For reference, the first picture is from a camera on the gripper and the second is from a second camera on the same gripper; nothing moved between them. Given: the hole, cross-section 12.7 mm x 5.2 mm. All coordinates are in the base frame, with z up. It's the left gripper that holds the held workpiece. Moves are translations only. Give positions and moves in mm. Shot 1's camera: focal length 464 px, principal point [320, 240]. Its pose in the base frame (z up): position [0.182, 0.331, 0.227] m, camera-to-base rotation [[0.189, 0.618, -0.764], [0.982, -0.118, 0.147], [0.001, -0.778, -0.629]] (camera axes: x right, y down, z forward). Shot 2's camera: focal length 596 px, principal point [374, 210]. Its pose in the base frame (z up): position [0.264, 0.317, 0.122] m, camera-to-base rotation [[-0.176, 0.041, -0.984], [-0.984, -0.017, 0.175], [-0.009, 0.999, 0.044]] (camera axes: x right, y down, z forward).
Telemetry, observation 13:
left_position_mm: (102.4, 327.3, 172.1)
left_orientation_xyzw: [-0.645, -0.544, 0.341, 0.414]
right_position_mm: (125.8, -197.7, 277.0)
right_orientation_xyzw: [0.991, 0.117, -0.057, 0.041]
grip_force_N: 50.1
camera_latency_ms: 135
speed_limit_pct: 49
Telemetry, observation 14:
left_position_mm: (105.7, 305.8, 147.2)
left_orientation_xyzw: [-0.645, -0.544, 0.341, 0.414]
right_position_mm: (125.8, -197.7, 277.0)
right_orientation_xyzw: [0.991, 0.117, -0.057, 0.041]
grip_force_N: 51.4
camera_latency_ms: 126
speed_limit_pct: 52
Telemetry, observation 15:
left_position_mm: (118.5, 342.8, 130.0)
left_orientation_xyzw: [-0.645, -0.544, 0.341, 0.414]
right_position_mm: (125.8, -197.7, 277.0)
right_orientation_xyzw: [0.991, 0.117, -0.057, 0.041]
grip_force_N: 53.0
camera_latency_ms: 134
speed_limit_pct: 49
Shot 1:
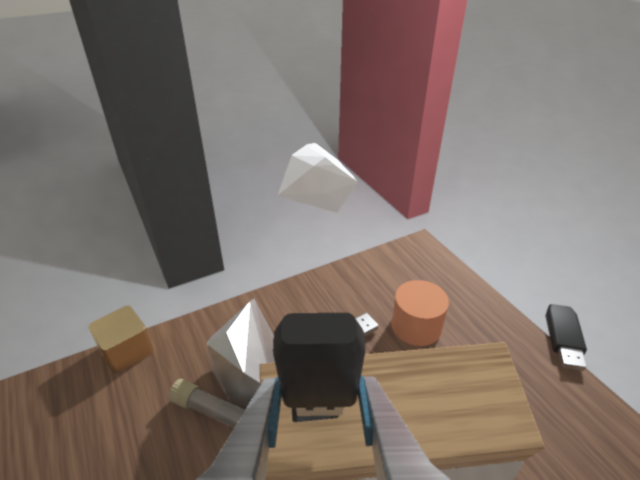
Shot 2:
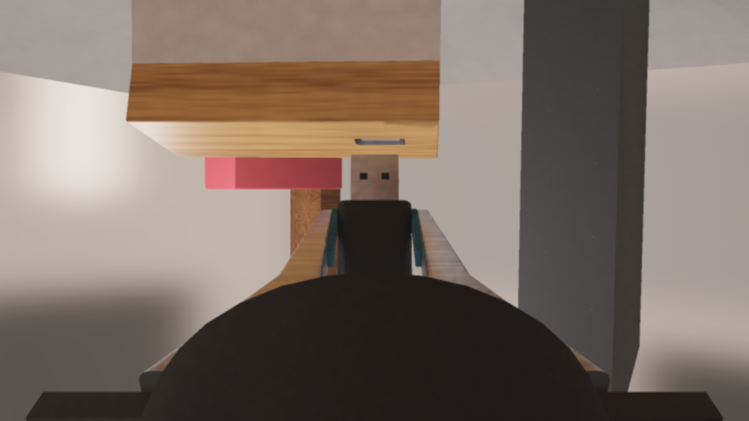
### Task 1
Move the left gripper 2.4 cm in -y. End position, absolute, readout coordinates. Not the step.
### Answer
(118.5, 318.8, 130.0)
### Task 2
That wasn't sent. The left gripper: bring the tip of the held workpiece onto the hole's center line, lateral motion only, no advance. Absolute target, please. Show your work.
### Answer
Now at (118.5, 342.8, 130.0)
Move by (-0.5, -1.2, 0.1)
x: 118.5 - 0.5 = 118.0
y: 342.8 - 1.2 = 341.6
z: 130.0 + 0.1 = 130.1
=> (118.0, 341.6, 130.1)
